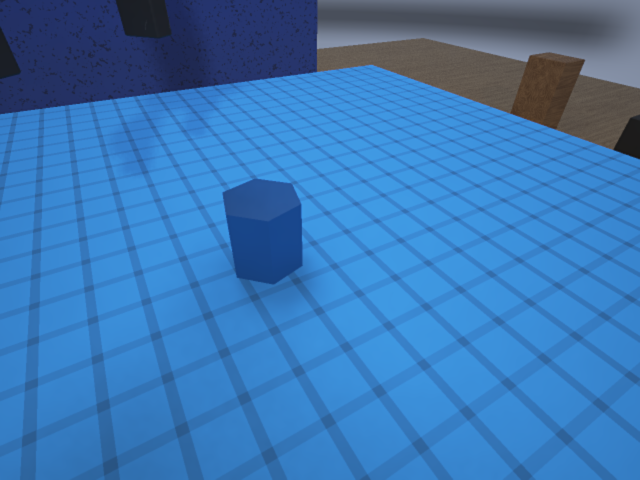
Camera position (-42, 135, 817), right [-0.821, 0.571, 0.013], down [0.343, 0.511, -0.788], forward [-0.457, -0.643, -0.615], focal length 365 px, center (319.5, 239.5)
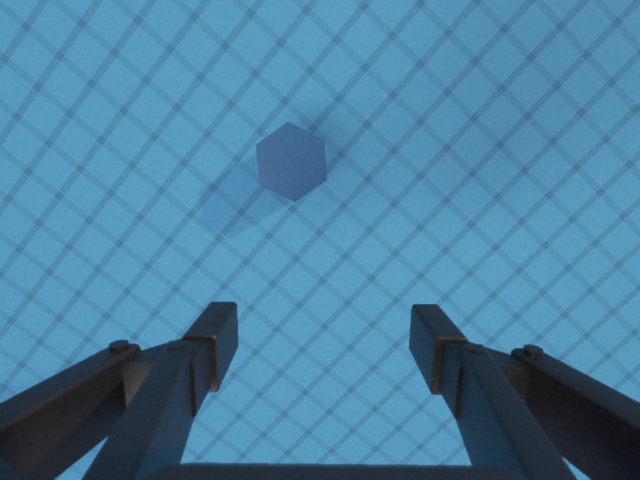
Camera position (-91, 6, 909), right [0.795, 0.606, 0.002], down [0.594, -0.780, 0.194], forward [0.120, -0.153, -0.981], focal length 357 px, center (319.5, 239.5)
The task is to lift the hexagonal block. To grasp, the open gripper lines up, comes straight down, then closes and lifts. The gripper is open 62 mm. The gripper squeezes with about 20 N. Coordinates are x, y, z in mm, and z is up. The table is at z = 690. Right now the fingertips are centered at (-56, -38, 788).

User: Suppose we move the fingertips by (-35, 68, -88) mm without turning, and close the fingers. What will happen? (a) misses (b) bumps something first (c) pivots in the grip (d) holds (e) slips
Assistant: b

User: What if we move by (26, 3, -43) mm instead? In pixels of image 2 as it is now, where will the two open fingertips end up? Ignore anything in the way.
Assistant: (305, 312) and (432, 314)

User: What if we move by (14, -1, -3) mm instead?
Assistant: (269, 344) and (434, 346)

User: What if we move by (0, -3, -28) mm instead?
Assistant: (248, 302) and (389, 304)

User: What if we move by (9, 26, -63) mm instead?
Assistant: (306, 246) and (423, 248)
